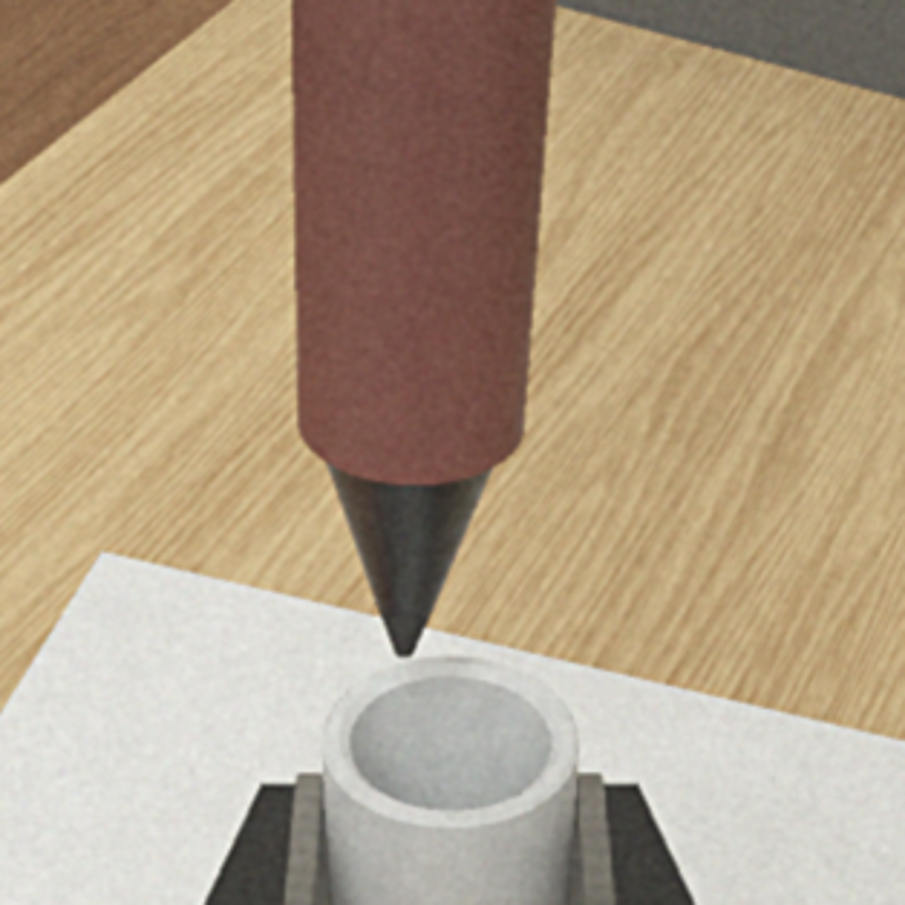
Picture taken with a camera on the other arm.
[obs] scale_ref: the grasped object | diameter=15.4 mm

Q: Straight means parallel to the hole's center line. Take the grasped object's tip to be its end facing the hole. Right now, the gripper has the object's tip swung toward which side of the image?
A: Left

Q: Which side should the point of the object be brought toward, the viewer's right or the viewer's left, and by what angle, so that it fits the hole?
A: The viewer's right, 2°

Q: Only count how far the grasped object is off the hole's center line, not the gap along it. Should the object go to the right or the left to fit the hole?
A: It should go to the right.

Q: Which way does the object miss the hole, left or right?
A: left

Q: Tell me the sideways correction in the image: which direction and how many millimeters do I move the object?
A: Right, 3.5 mm

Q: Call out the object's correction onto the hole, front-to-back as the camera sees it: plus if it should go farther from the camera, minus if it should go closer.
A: +2.7 mm

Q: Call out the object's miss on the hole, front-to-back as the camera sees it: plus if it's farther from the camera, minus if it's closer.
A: -2.7 mm

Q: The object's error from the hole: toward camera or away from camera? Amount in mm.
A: Toward camera, 2.7 mm.
